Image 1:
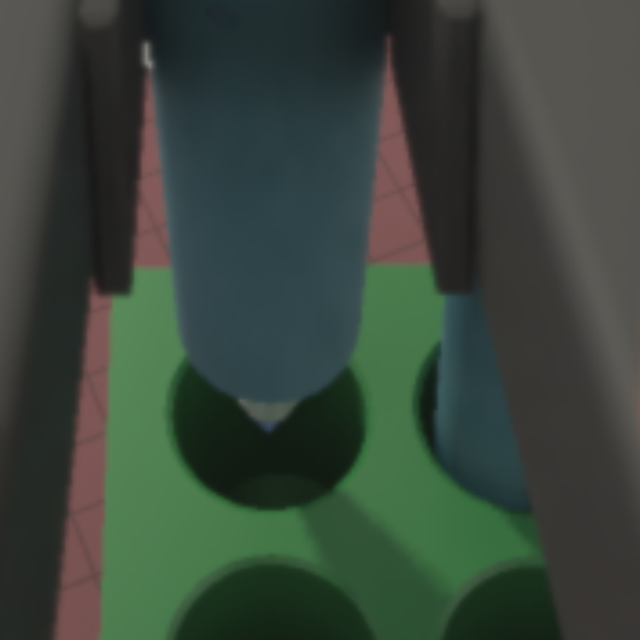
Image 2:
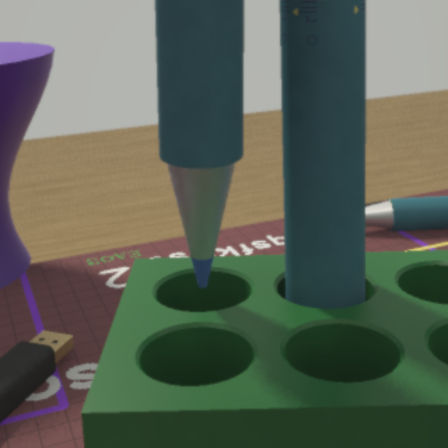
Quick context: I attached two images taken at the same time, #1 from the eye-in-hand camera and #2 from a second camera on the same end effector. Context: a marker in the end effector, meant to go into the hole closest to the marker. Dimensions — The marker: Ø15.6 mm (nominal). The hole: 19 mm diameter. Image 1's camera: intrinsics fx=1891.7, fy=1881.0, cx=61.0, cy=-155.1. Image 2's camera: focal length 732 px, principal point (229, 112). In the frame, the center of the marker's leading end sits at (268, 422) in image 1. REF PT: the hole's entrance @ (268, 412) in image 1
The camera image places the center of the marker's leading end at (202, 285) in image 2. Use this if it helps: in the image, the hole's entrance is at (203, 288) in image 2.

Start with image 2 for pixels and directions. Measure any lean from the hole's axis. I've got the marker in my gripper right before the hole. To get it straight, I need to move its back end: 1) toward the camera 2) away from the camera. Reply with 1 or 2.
2
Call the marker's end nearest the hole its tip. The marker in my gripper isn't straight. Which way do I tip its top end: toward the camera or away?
Away from the camera.
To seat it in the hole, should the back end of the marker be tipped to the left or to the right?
left
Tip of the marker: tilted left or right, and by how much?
Left by 1.8°
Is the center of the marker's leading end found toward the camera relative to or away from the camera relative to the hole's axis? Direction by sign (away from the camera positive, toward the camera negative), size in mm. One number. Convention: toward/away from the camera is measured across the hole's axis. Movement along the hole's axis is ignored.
-2
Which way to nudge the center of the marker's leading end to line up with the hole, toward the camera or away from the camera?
Away
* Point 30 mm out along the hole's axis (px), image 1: (255, 268)
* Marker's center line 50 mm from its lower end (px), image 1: (267, 197)
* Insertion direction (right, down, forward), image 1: [0.12, 0.64, 0.76]
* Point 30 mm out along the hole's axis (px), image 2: (196, 141)
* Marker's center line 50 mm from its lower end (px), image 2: (199, 32)
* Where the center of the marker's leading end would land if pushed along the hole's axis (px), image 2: (202, 291)
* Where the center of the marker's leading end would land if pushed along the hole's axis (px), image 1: (268, 427)
